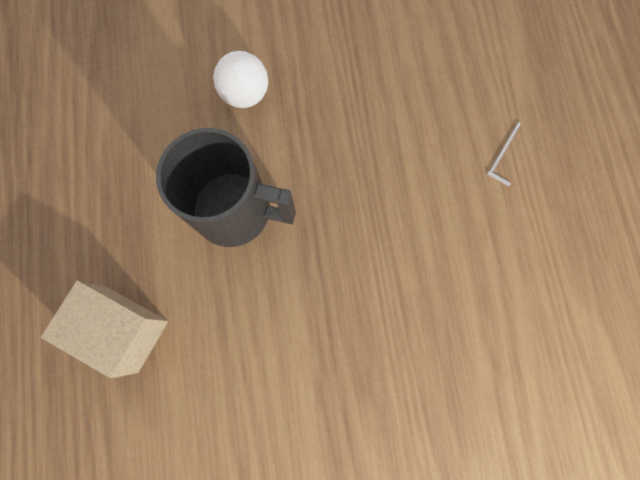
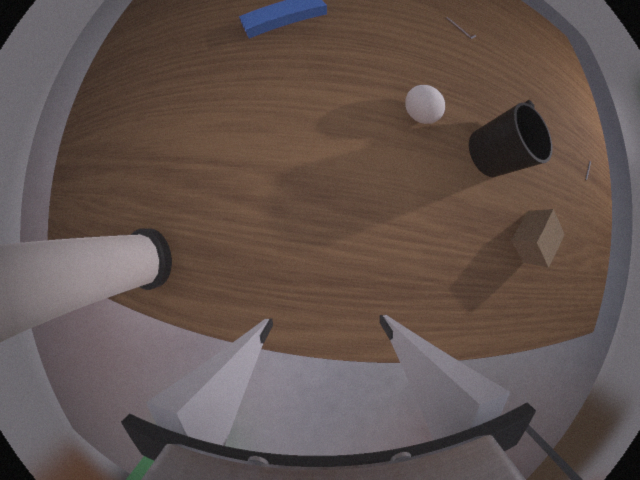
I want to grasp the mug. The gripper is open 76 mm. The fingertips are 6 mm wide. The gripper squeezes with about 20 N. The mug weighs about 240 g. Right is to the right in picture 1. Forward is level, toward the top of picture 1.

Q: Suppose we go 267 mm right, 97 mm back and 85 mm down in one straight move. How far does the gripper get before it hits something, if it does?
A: About 276 mm
